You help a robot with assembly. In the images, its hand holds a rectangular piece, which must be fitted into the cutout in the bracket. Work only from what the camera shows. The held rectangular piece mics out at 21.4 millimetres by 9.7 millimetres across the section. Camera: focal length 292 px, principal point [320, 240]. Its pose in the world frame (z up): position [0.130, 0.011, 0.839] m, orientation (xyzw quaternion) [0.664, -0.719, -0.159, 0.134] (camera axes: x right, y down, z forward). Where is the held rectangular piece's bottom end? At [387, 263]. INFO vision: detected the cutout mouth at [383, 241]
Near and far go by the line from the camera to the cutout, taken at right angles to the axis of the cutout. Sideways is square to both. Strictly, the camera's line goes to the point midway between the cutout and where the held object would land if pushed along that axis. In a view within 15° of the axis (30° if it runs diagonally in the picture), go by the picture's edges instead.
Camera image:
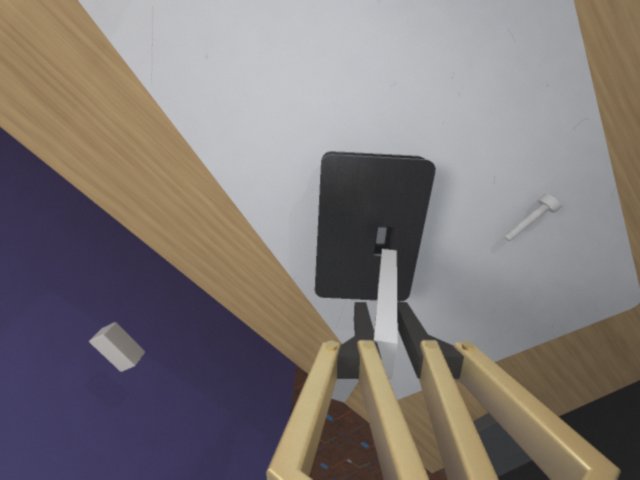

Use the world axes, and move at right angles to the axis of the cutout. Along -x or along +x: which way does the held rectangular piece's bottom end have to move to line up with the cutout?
+x

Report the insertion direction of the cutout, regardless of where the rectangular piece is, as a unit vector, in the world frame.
[0.00, 0.00, -1.00]

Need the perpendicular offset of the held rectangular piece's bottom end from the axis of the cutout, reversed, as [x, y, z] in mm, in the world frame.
[1.4, -3.3, 0.0]
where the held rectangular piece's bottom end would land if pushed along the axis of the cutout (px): [379, 243]
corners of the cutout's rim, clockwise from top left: [378, 227], [393, 228], [389, 255], [374, 254]
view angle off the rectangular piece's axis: 28.9°

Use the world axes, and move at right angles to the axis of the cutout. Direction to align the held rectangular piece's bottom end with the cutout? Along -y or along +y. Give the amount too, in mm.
3.3 mm -y

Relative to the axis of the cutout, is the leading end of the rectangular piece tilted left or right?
right

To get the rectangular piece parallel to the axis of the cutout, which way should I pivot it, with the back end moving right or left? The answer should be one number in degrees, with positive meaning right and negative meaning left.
+11.4

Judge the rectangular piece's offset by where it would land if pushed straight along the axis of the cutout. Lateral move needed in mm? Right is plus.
3.6 mm

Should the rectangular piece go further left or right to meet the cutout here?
right

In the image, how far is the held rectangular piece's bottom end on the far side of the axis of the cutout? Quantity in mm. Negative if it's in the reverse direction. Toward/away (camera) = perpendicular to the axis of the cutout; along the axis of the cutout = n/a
+0.2

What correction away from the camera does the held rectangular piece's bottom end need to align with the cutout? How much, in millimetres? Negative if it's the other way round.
-0.2

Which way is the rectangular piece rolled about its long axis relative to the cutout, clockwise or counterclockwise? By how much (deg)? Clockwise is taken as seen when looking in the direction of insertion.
2.6° counterclockwise

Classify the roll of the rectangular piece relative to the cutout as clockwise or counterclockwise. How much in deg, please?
2.6° counterclockwise
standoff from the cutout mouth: 33.4 mm
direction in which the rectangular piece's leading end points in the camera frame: [0.23, -0.41, 0.88]

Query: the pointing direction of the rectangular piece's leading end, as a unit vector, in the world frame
[0.00, -0.21, -0.98]
